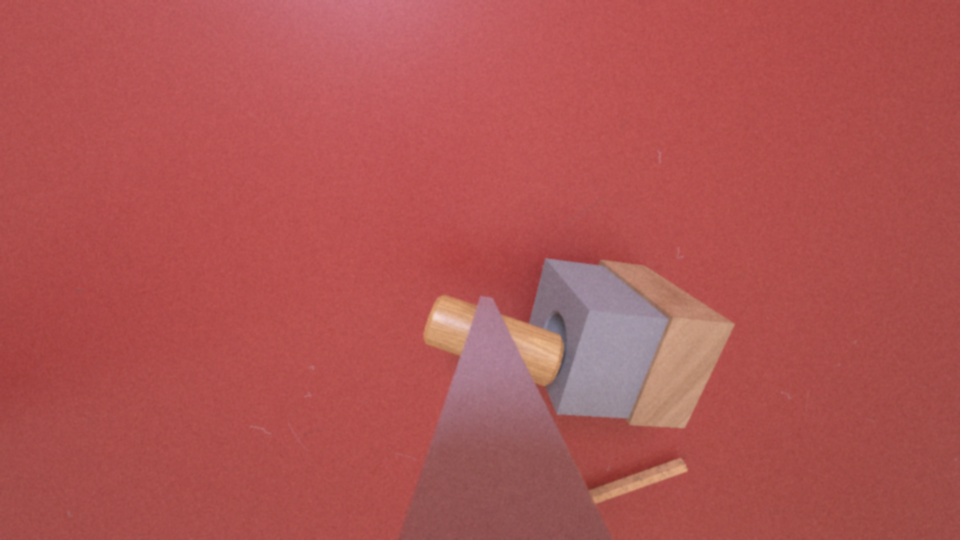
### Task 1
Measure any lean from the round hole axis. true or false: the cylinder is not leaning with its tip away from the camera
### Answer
true

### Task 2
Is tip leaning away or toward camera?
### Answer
toward

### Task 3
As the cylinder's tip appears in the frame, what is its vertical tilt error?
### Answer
Tip tilted down

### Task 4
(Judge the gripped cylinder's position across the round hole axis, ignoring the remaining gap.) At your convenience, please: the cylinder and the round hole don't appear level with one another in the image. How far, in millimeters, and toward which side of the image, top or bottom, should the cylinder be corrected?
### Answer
Toward the top, 8 mm

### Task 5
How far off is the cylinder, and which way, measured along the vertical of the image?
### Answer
8 mm toward the bottom

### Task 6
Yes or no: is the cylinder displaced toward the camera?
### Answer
Yes

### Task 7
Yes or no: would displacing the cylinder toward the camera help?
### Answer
No
